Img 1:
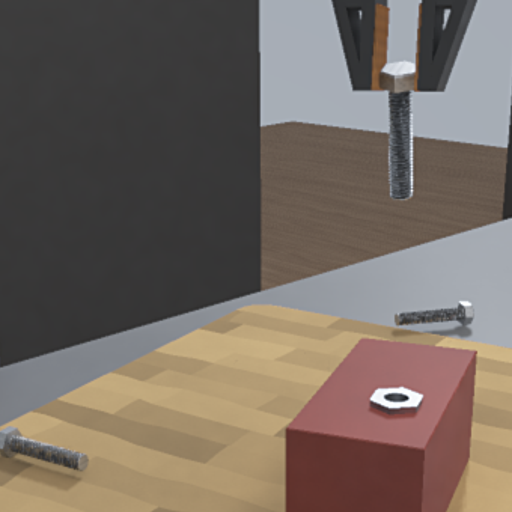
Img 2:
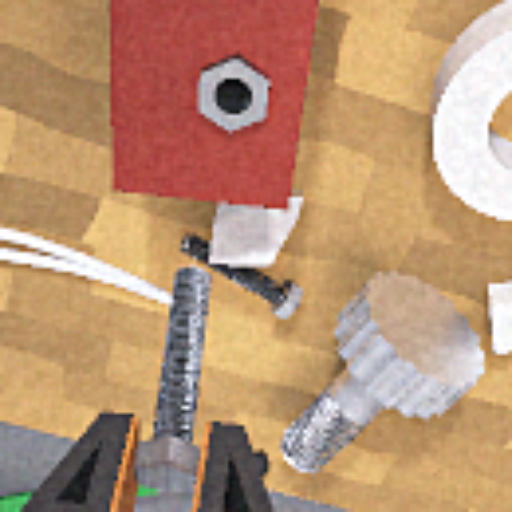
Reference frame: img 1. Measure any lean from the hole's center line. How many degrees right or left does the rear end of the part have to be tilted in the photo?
3° right.
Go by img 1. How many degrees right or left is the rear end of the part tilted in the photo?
3° left.
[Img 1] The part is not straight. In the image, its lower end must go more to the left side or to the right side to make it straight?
left
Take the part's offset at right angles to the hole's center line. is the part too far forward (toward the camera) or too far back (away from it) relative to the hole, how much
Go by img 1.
too far back, 2 mm
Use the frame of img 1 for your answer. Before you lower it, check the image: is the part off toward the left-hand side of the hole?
Yes
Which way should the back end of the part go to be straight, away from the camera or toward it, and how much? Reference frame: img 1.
Away from the camera, 15 degrees.
